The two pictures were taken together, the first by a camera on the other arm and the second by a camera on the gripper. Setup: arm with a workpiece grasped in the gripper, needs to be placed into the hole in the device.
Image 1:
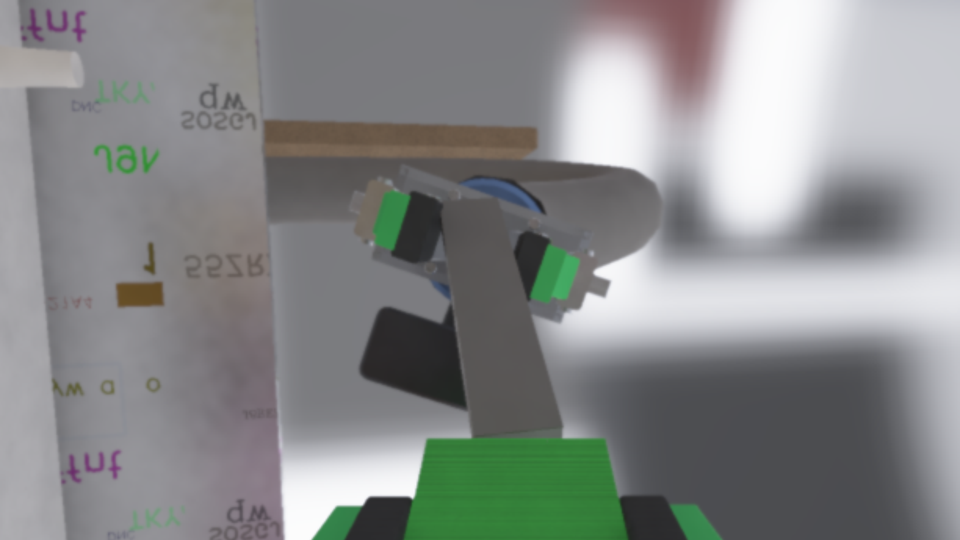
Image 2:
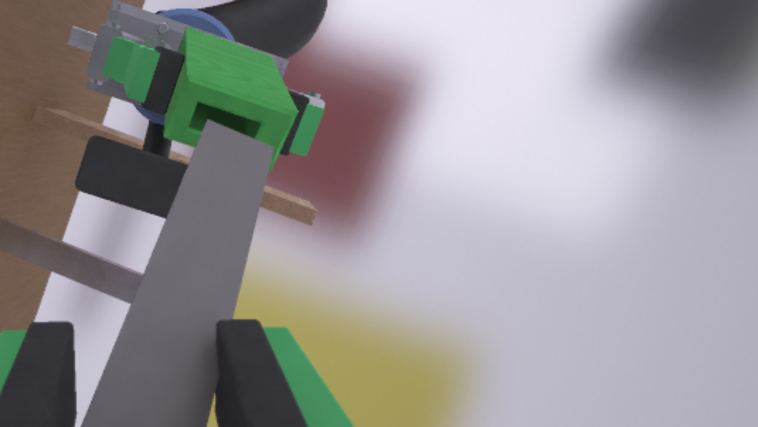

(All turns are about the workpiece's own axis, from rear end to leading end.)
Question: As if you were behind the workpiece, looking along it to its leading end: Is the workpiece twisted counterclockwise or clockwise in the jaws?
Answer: Clockwise
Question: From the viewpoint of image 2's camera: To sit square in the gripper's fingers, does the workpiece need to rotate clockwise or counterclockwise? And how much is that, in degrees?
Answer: Counterclockwise, 17°
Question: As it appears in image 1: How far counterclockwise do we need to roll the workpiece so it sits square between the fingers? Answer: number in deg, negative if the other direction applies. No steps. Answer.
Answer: -17
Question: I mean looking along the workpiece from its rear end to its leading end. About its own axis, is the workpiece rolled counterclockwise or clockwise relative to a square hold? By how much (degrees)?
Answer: Clockwise, 17°
